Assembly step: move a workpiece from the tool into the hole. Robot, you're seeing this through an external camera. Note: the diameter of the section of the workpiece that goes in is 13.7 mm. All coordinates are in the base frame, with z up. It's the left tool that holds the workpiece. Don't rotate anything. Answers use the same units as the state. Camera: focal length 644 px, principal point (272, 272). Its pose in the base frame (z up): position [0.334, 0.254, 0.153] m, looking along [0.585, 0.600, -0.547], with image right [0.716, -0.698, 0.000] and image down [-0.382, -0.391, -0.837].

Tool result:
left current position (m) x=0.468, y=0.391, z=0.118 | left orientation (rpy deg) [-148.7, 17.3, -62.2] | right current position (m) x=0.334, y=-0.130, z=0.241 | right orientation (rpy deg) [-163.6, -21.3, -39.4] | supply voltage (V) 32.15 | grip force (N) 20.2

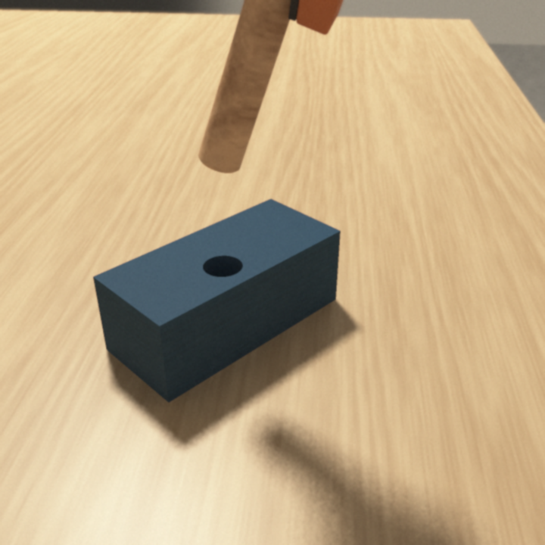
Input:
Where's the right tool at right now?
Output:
x=0.334, y=-0.130, z=0.241
